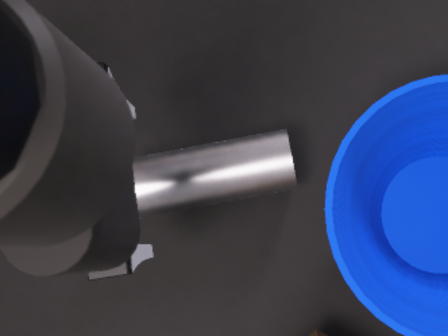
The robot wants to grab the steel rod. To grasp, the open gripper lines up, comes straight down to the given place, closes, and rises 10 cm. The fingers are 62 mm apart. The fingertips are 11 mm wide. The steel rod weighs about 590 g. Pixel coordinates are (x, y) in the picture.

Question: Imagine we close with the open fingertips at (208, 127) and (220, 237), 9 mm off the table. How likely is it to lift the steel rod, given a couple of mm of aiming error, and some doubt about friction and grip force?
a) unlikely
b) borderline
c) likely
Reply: c
